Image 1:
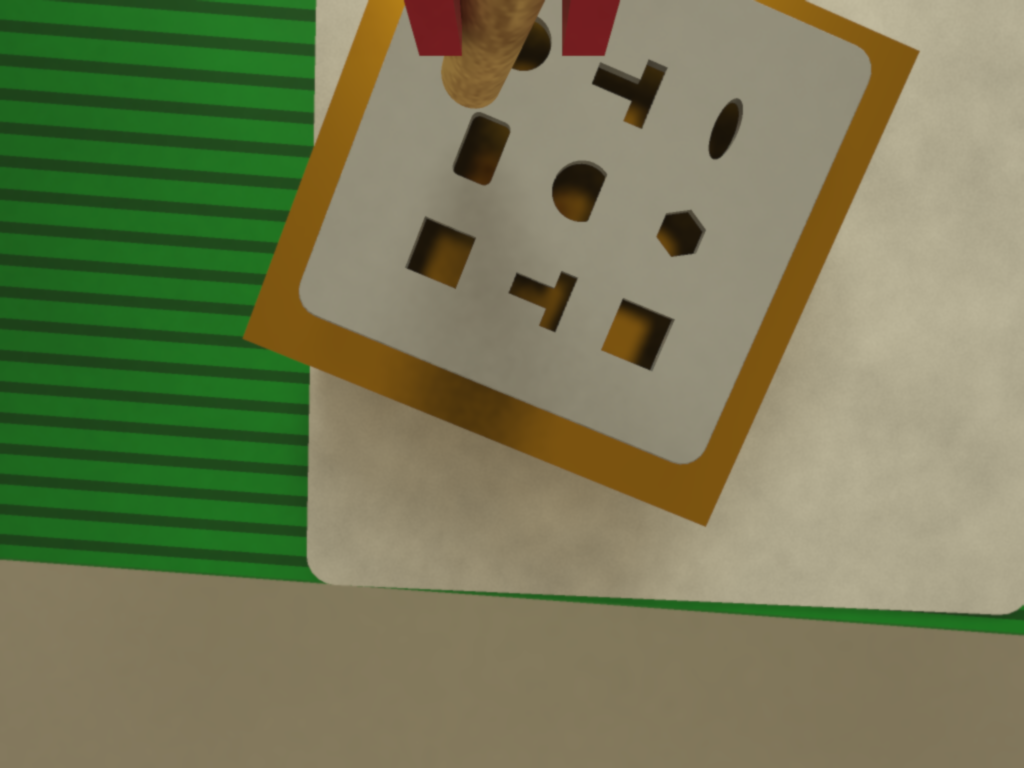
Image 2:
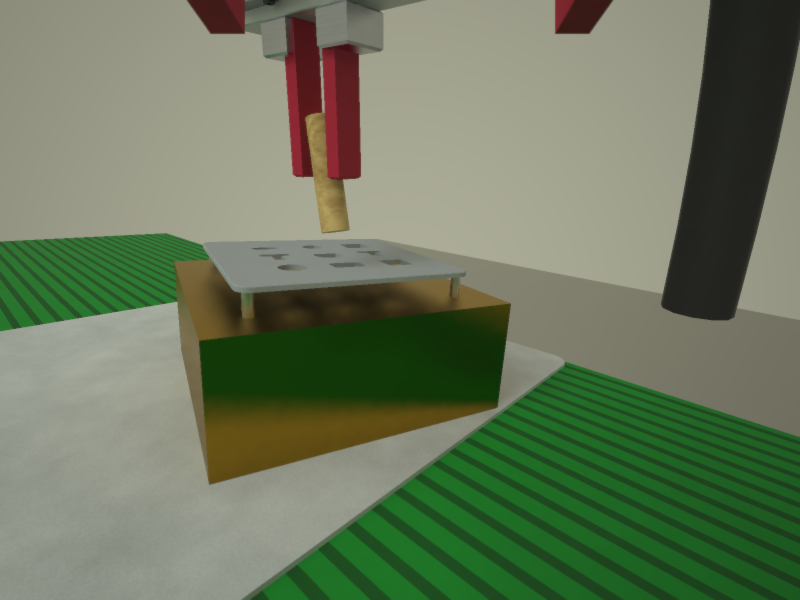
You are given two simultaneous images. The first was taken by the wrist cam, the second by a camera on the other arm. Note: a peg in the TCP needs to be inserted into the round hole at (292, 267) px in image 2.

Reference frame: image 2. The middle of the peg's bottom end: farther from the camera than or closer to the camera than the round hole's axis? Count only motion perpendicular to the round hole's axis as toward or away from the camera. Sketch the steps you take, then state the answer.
Image 2: lower end at [335, 231], round hole at [292, 267]
Image 1: lower end at [472, 76], round hole at [523, 41]
Let g be the gap along the axis, d the offset away from image 2's camera, and s the offset to the right in image 2
s ≈ 20.2 mm
In image 2 it looks 17.4 mm out along the axis: 0.98 g + 0.21 d - 0.01 s = 17.4
In image 1 it looks -11.1 mm across the axis (right is positive): 0.78 d - 0.63 s = -11.1
Solving: g = 17.5 mm, d = 2.1 mm
Answer: farther

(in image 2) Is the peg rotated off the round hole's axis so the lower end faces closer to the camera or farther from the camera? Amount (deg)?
closer, 11°

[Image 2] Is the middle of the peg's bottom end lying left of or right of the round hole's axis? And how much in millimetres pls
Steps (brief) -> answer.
Lower end at [335, 231], round hole at [292, 267]
Gap along the axis ≈ 17.6 mm
Pushed straight in, it lands at [335, 267]
Its miss has a component of 42.5 px right
Scale that way ≈ 2.11 px/mm
Offset = 42.5 / 2.11 = 20.1 mm
Answer: right, 20.1 mm

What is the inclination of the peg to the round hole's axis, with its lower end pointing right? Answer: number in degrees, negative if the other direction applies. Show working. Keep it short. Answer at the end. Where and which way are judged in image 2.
Lower end at [335, 231]
50 mm back along its center line: [320, 123]
If it were straight, that would be at [337, 119]
The difference has a component of 16.0 px left
At about 2.22 px/mm, that's 16.0 / 2.22 = 7.2 mm
Its back end leans asin(7.2 / 50) = 8° that way, so its lower end points right
Answer: 8
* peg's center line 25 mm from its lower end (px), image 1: [495, 10]
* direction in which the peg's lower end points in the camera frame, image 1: [-0.24, -0.09, 0.97]
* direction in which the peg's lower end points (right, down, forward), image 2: [0.12, 0.99, 0.11]
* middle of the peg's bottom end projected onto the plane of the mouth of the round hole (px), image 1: [477, 110]
